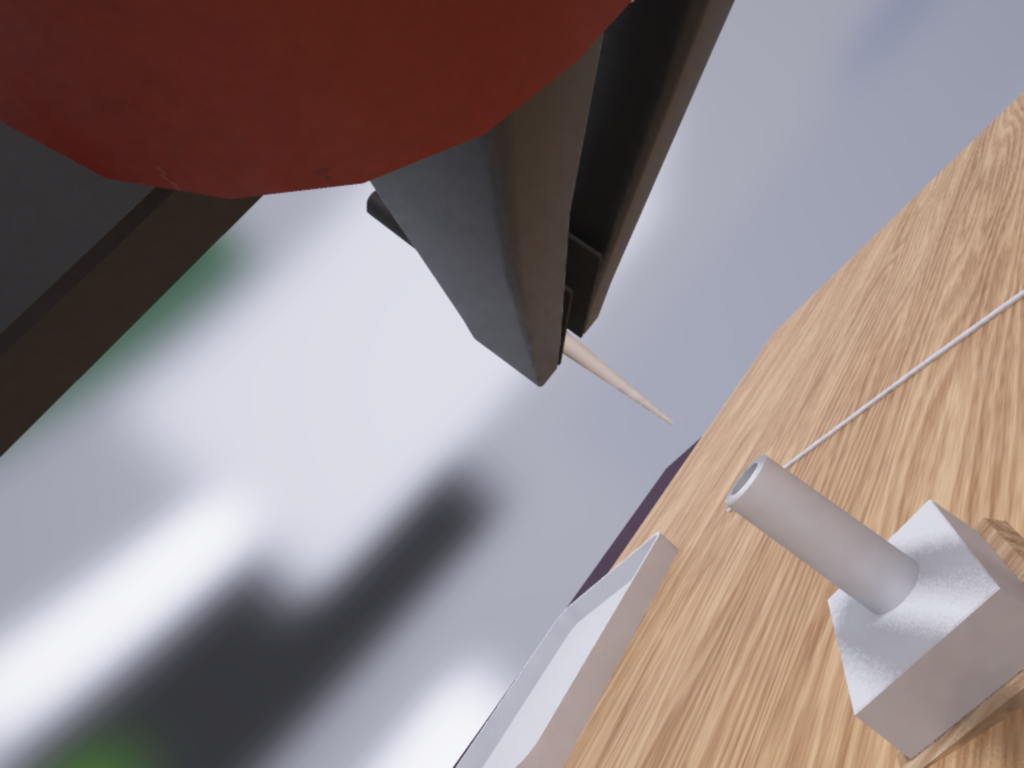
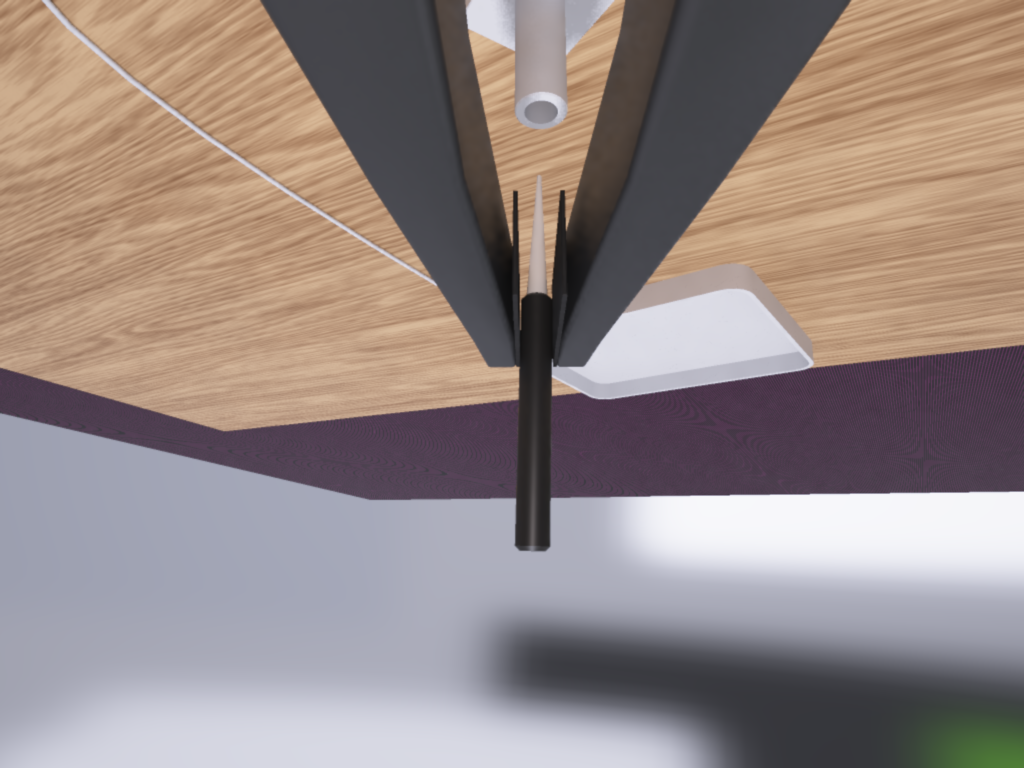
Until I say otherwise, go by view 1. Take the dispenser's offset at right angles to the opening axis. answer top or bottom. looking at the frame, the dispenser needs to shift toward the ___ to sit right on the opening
bottom
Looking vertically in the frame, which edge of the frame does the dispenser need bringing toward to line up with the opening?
The bottom edge
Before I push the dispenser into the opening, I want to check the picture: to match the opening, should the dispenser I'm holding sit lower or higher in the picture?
lower
